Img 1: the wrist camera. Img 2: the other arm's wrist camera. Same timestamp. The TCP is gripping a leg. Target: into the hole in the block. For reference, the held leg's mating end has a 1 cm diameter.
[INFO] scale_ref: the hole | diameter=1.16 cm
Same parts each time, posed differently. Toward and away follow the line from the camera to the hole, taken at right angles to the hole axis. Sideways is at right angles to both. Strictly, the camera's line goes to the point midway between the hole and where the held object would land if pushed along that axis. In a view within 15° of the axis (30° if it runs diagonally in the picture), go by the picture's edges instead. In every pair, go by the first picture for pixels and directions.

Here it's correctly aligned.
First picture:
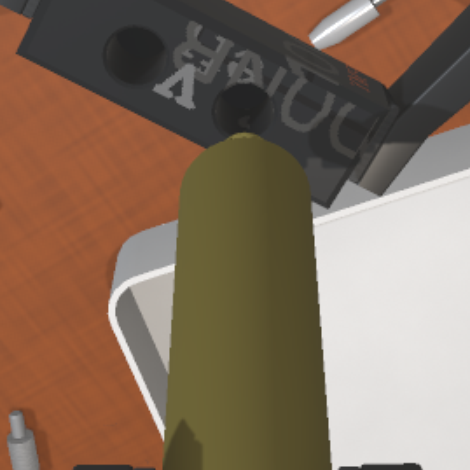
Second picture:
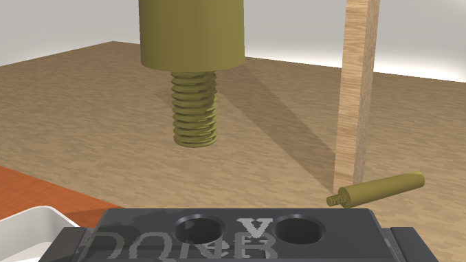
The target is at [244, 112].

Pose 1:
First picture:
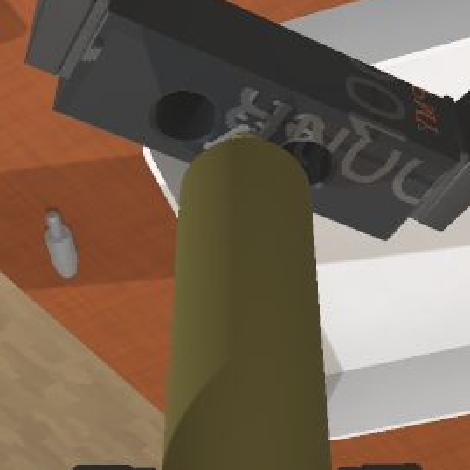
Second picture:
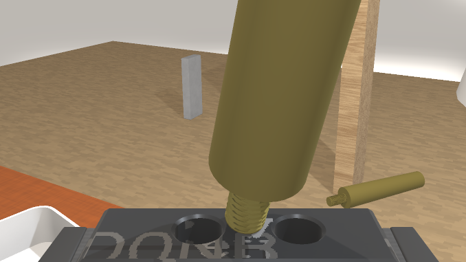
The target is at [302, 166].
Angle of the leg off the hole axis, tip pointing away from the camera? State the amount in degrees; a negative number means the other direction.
20
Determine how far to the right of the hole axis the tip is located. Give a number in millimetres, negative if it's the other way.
-10.3
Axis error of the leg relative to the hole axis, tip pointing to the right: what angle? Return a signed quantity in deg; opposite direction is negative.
-1
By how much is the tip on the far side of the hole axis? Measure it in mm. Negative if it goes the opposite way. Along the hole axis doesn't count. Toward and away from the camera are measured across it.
-4.2
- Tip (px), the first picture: [244, 156]

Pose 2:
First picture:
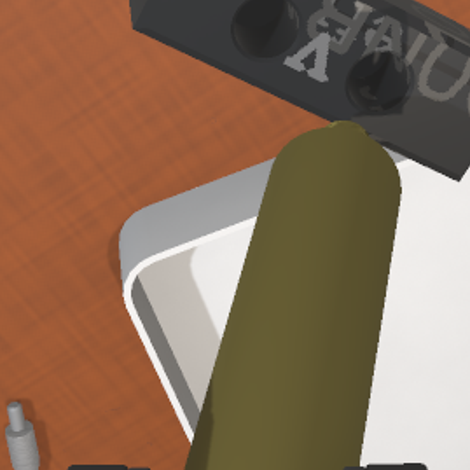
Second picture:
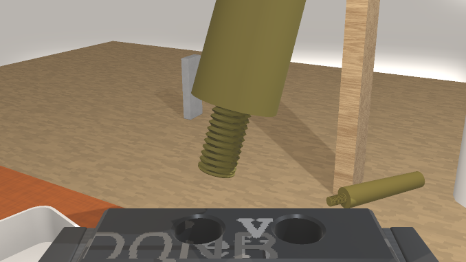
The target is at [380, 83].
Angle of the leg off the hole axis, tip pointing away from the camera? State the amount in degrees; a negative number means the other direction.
9
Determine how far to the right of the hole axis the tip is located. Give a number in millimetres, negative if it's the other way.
-10.9
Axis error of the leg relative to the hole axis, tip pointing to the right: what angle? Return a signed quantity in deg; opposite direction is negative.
14
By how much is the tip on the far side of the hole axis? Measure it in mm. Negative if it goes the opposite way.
2.3
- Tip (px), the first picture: [344, 144]

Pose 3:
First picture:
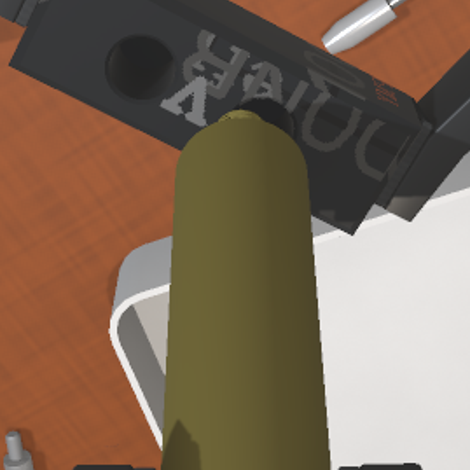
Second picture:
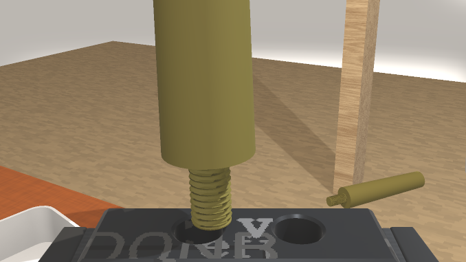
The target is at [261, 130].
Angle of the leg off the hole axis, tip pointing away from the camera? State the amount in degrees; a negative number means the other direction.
-2
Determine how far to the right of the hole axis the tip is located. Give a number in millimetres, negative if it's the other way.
-3.7
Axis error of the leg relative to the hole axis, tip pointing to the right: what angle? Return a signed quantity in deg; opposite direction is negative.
0
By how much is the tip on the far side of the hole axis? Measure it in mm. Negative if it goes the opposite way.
0.3
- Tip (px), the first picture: [240, 133]
